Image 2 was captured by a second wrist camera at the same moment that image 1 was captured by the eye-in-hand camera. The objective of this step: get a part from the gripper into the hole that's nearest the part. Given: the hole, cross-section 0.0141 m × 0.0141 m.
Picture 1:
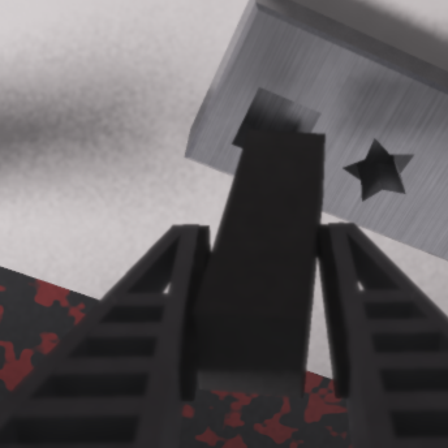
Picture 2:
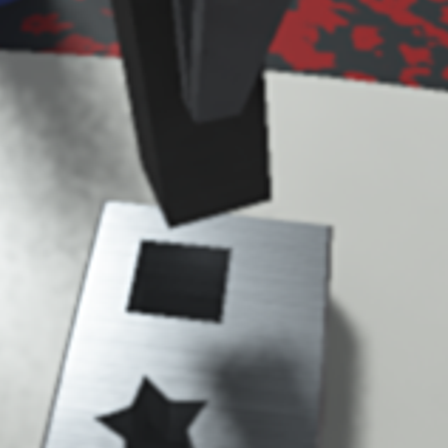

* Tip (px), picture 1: (286, 163)
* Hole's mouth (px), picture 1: (276, 128)
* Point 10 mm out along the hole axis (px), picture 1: (277, 150)
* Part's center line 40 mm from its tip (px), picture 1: (256, 323)
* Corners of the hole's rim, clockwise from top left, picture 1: (259, 86), (321, 113), (292, 168), (231, 144)
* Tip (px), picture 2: (204, 184)
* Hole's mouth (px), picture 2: (179, 279)
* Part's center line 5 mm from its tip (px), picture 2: (200, 154)
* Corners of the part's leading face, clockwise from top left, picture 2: (140, 167), (236, 141), (272, 202), (168, 232)
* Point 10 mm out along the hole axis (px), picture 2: (179, 236)
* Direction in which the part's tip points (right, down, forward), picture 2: [0.11, 0.69, 0.72]
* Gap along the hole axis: 21 mm
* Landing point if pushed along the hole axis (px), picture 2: (201, 282)
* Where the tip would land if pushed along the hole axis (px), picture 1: (283, 116)
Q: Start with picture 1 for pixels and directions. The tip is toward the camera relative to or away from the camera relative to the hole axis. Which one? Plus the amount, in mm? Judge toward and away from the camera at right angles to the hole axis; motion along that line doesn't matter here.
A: Toward, 3 mm
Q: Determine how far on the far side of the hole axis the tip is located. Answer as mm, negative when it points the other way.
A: -3
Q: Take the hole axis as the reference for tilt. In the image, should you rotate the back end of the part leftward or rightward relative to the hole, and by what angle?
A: Rightward, 8°
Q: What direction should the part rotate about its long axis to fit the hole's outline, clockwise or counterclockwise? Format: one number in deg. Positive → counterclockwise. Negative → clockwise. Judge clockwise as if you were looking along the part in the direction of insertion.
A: -25
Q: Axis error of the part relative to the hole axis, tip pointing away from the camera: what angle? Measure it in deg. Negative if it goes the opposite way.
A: -4
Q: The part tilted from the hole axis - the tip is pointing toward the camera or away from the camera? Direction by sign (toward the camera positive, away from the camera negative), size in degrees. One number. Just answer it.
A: 4
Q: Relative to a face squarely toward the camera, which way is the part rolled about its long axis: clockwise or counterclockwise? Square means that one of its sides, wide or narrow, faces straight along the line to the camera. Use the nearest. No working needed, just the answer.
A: Counterclockwise
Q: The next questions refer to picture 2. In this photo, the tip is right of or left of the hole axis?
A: Right
